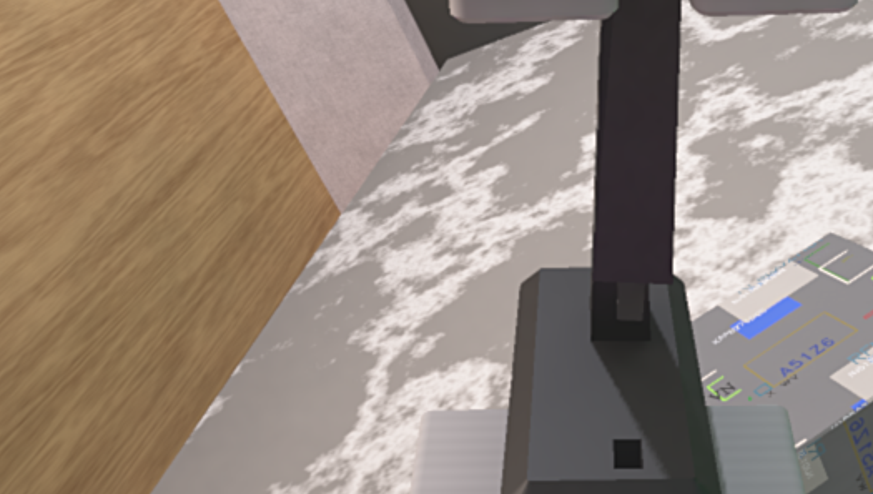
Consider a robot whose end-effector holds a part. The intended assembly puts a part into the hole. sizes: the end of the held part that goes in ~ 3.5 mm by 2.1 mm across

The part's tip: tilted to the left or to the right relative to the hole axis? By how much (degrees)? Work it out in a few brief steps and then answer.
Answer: Tip at [629, 309]
20 mm back along its center line: [643, 76]
If it were straight, that would be at [631, 76]
The difference has a component of 11.4 px to the right
At about 13.74 px/mm, that's 11.4 / 13.74 = 0.8 mm
Its back end leans asin(0.8 / 20) = 2° that way, so its tip points to the left
Final answer: left, 2 deg
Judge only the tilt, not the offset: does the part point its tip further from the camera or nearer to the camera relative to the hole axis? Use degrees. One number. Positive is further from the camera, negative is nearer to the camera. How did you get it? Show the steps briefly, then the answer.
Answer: If it were straight, the part would be seen about 58° from end-on
It's seen about 58° from end-on
Its back end leans 58 - 58 = 0°
Final answer: 0
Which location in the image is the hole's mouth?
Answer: [627, 453]
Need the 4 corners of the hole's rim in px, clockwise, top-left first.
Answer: [612, 439], [641, 438], [643, 468], [614, 469]
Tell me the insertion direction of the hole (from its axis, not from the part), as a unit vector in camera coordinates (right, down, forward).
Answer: [0.01, 0.89, 0.45]
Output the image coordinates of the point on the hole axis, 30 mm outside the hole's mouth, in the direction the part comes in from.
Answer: [630, 139]
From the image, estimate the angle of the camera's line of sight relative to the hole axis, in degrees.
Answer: 50 deg
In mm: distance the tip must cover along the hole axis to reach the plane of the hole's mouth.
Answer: 15.1 mm
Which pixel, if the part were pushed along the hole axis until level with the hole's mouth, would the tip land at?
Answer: [628, 454]
